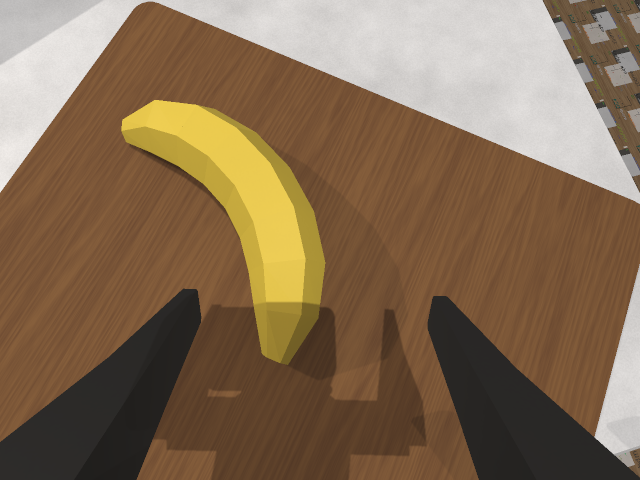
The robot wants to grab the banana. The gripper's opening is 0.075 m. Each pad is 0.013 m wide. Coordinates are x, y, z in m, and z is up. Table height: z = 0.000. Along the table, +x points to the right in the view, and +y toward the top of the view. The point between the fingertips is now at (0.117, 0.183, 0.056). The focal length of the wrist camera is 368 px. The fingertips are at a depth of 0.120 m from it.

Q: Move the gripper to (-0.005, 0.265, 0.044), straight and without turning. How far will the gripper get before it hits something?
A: All the way
